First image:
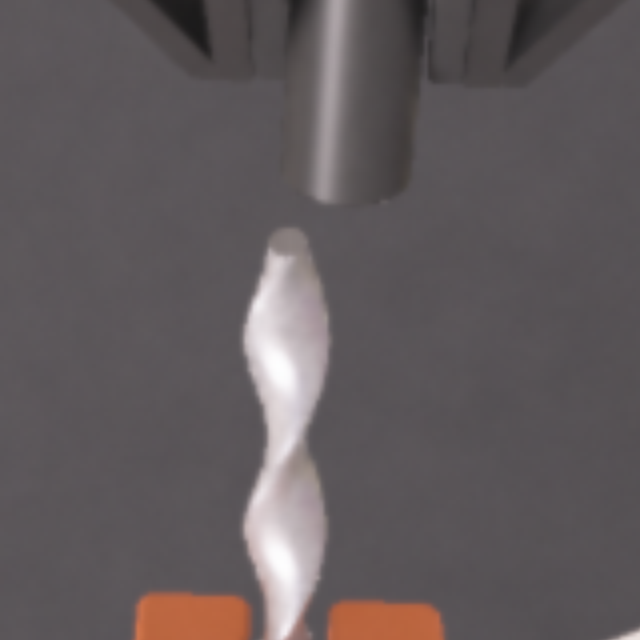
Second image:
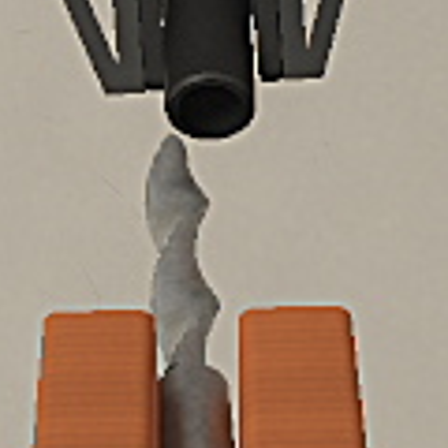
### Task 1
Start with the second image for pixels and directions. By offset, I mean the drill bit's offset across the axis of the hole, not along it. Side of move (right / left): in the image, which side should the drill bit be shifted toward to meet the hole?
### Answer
Right
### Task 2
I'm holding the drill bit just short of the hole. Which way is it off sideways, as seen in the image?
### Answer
Left.
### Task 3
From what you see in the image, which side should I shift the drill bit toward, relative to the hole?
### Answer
The right
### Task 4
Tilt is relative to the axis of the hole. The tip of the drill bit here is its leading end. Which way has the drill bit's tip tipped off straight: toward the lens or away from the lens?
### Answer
Away from the lens, by 10°.
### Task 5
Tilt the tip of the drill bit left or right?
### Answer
Right
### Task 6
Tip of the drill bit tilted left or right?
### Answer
Left
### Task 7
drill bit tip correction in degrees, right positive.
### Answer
2
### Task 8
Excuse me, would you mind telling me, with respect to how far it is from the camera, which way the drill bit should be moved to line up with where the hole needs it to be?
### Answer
Nearer the camera
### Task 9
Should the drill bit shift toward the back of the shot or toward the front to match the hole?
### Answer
Toward the front
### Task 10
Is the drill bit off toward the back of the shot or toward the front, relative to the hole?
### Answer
Toward the back
